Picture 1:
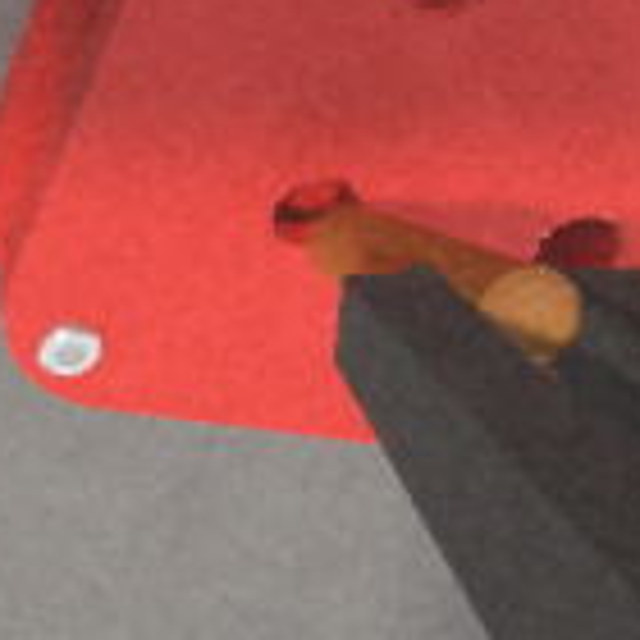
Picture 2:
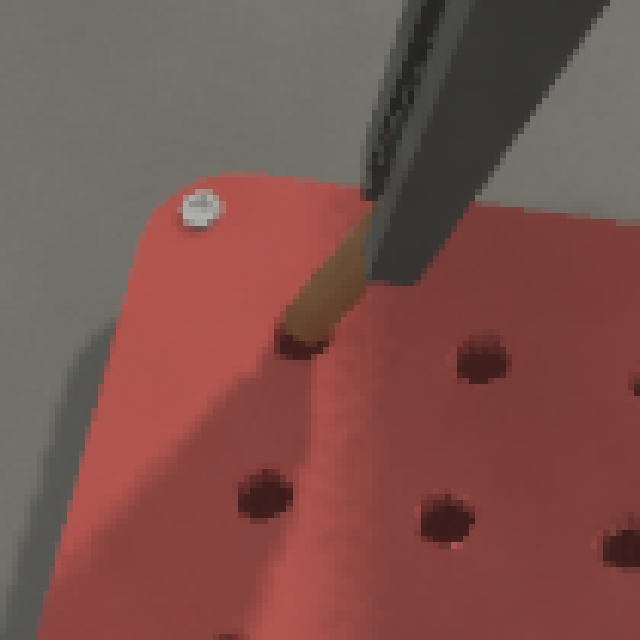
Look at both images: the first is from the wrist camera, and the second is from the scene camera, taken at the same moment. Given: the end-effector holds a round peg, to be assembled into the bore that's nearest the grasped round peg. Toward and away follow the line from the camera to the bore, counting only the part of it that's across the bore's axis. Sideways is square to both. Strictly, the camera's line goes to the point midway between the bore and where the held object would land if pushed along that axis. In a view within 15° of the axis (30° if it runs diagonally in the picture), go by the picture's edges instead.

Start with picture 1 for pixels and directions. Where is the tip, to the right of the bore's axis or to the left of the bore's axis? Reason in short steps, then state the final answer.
Tip at [345, 242], bore at [318, 217]
Gap along the axis ≈ 3.2 mm
Pushed straight in, it lands at [330, 212]
Its miss has a component of 13.5 px to the right
Scale that way ≈ 16.6 px/mm
Offset = 13.5 / 16.6 = 0.8 mm
Answer: Right
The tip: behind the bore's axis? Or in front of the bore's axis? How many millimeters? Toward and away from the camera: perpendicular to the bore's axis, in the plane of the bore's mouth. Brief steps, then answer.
Picture 1: tip at [345, 242], bore at [318, 217]
Picture 2: tip at [303, 324], bore at [302, 334]
Let g be the gap along the axis, d the offset away from picture 1's camera, and s the offset to the right in picture 1
s ≈ 0.8 mm
In picture 1 it looks 2.1 mm out along the axis: 0.67 g + 0.74 d = 2.1
In picture 2 it looks 0.3 mm across the axis (right is positive): -0.94 d + 0.35 s = 0.3
Solving: g = 3.2 mm, d = 0.0 mm
Answer: 0.0 mm
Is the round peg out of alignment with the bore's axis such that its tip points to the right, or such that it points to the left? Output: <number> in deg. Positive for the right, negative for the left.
-13
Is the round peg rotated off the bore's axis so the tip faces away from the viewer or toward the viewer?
Away
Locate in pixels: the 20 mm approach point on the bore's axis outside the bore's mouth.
[419, 431]
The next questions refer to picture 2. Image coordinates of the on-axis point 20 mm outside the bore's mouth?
[281, 232]
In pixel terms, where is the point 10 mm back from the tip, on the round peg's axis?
[345, 276]
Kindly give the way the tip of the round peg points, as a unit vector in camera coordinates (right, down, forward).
[-0.53, 0.47, 0.71]
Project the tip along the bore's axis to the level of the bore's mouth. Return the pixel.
[306, 340]
